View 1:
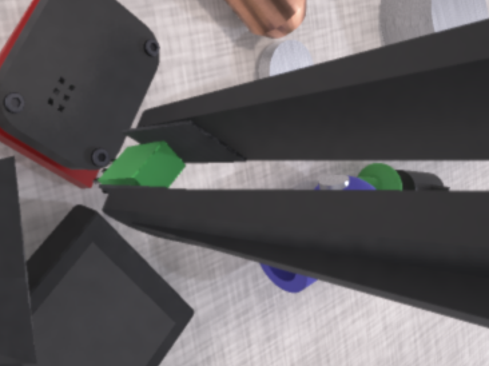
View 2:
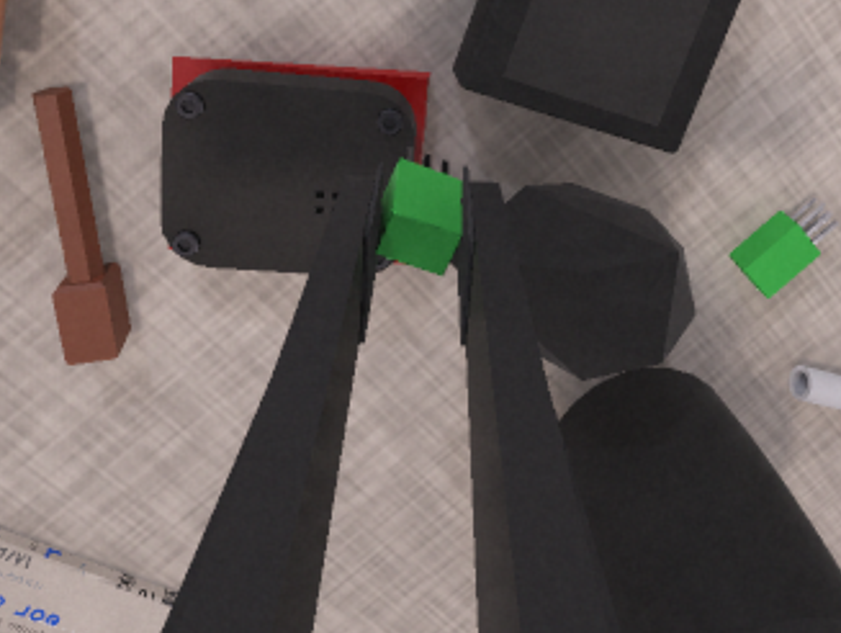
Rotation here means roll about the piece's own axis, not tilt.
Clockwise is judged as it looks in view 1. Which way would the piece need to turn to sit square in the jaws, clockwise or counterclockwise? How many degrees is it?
Counterclockwise, 18.9°

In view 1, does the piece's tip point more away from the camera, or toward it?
Away

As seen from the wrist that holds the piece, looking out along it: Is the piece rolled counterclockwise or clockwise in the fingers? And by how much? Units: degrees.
Clockwise, 18.9°
